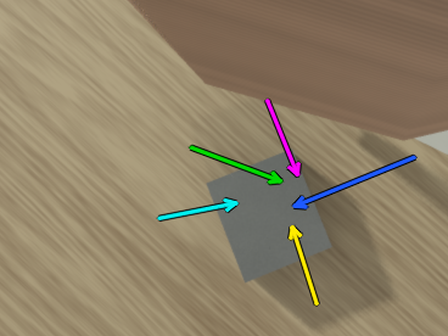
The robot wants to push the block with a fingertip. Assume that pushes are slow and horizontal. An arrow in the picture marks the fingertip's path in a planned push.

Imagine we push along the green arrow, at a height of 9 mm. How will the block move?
It slides, and turns clockwise by about 25° (seen from above).

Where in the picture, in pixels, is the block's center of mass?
(270, 214)

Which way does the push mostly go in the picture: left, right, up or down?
right

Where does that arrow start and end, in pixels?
From (191, 147) to (280, 180)
